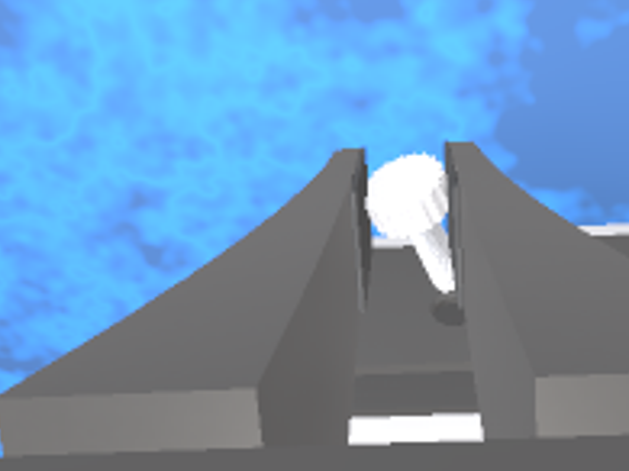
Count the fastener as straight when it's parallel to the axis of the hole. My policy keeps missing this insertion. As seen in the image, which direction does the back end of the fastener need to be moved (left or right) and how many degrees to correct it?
Right, 18.1 degrees

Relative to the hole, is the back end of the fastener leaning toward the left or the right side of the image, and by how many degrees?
Toward the left side, 18.1 degrees

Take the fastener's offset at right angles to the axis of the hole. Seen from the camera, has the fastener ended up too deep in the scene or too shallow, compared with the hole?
Too shallow

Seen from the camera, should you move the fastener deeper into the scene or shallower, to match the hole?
Deeper
